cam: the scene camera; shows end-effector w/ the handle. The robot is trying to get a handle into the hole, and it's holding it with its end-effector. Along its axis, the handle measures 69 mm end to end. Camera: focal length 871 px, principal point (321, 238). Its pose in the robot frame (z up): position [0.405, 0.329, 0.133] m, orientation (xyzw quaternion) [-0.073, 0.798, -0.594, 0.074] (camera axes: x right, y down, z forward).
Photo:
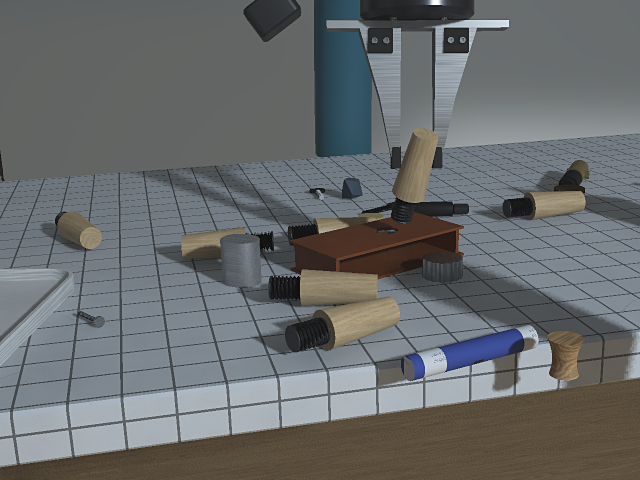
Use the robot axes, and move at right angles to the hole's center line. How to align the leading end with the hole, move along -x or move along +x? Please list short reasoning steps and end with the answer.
Move right ≈ -10.5 mm, along [-0.99, -0.13, 0.00]
Move farther from the camera ≈ 7.7 mm, along [0.13, -0.99, 0.00]
x: -10.5 × -0.99 + 7.7 × 0.13 = 11.4 mm
So: +x
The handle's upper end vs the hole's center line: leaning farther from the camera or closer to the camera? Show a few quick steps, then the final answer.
If it were straight, the handle would be seen about 75° from end-on
It's seen about 60° from end-on
Its upper end leans 75 - 60 = 15° closer to the camera, so its leading end points farther from the camera
So: Closer
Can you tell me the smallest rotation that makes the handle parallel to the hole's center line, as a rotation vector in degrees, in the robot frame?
[14, 16, 0]
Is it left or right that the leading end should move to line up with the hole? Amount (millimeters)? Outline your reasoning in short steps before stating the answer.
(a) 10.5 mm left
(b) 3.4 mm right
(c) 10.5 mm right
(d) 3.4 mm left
Leading end at (400, 218), hole at (386, 230)
Gap along the axis ≈ 11.4 mm
Pushed straight in, it lands at (401, 233)
Its miss has a component of 14.4 px right
Scale that way ≈ 1.37 px/mm
Offset = 14.4 / 1.37 = 10.5 mm
So: a
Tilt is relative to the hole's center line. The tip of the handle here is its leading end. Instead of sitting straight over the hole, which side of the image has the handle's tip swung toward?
Left
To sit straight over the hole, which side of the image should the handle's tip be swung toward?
Right
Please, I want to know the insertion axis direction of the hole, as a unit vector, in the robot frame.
[0.00, 0.00, -1.00]
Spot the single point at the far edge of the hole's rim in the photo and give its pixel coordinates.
(386, 227)
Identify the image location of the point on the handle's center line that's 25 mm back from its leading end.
(409, 189)
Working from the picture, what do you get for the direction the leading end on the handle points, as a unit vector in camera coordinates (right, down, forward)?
[-0.20, 0.82, 0.54]
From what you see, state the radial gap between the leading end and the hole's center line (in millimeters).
13.0
